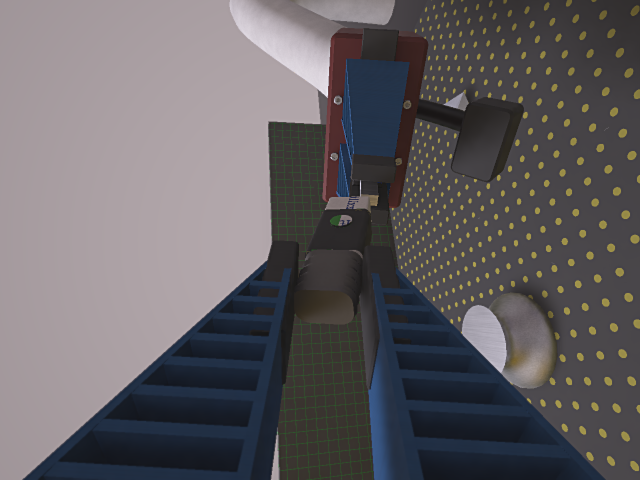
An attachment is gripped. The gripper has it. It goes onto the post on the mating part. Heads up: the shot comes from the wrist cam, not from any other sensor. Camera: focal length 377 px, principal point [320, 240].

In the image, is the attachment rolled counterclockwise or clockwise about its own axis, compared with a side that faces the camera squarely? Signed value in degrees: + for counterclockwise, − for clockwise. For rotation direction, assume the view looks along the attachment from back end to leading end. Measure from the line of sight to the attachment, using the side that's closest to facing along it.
+19
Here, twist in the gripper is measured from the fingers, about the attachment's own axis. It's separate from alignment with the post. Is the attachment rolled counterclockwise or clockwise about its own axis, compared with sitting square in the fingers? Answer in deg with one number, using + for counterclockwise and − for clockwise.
+10
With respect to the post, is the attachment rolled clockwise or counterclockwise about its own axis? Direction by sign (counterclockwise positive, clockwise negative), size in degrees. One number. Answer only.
+9
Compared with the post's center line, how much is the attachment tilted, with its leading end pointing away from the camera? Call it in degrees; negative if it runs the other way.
0
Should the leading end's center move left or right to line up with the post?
Right
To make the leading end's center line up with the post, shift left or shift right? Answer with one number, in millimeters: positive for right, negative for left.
+6.7
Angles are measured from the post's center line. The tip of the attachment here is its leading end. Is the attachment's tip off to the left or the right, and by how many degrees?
The right, 6°
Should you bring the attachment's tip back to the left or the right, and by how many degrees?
The left, 6°
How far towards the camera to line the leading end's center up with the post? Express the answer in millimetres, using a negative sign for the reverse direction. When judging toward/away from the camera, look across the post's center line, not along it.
-0.6
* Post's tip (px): [368, 200]
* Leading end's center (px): [350, 211]
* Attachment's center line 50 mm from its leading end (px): [324, 301]
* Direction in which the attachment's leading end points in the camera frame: [0.20, -0.52, 0.83]
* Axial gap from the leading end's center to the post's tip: 11.3 mm
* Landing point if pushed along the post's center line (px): [351, 198]
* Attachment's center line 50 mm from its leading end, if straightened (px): [343, 302]
